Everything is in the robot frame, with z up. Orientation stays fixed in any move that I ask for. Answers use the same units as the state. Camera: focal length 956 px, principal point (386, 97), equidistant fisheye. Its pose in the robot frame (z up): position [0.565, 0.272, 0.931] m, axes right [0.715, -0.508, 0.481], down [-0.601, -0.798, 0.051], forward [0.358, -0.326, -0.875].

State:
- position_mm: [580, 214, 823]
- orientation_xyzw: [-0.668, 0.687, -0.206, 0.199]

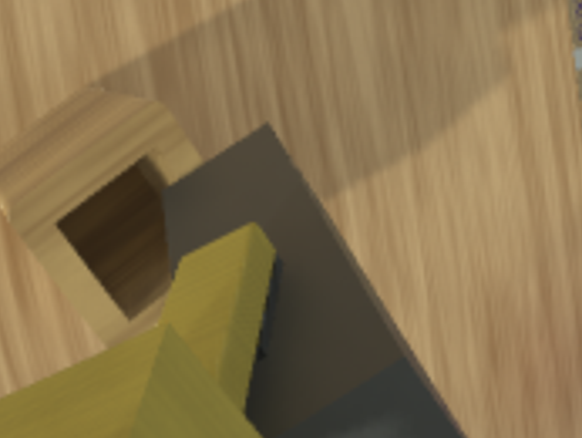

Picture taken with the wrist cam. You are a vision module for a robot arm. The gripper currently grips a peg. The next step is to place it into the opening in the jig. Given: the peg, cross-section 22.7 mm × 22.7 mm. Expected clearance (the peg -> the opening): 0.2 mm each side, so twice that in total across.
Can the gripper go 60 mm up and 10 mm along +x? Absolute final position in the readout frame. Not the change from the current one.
[590, 214, 883]

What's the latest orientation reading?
[-0.668, 0.687, -0.206, 0.199]

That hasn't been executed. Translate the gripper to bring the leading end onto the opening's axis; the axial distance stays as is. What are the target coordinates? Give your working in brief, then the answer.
Now at [580, 214, 823]
Move by [-18, 7, 0]
x: 580 - 18 = 562
y: 214 + 7 = 221
z: 823 + 0 = 823
Final answer: [562, 221, 823]
